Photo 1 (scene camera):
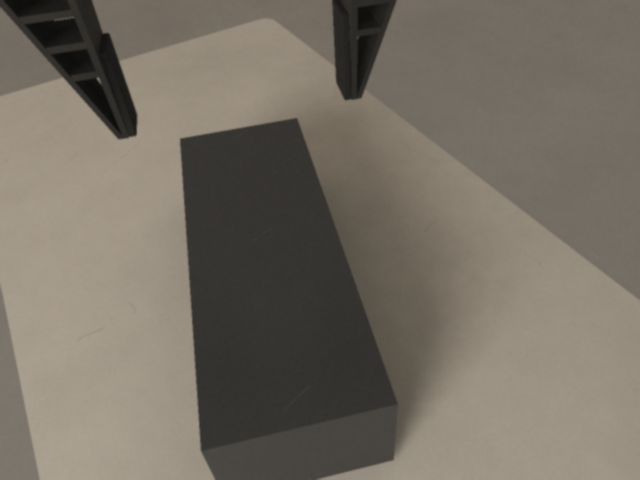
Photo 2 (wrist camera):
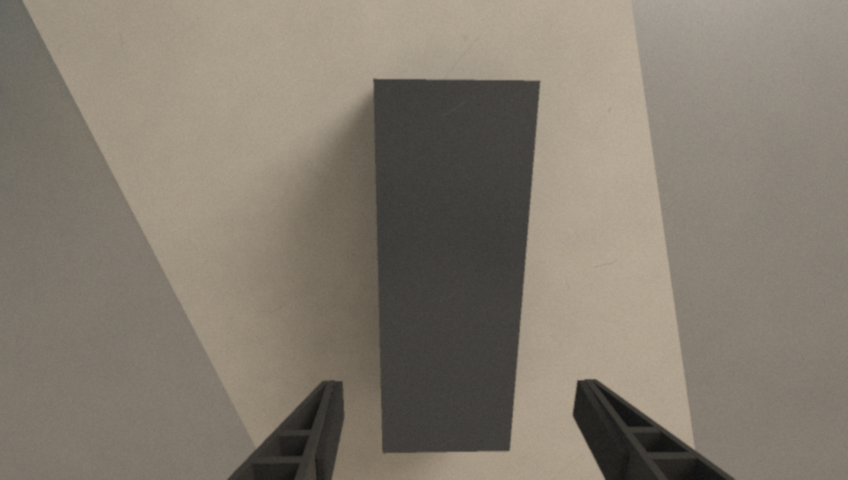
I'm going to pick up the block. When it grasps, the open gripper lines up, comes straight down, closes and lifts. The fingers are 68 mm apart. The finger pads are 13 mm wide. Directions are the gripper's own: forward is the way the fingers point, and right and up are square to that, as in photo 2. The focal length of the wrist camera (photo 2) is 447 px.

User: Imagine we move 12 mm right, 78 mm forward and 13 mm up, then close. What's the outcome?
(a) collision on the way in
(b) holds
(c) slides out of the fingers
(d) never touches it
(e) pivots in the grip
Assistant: a

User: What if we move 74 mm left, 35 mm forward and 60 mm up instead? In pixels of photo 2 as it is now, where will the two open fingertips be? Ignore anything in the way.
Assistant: (119, 173) and (333, 175)

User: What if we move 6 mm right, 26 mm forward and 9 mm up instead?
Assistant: (369, 328) and (566, 328)
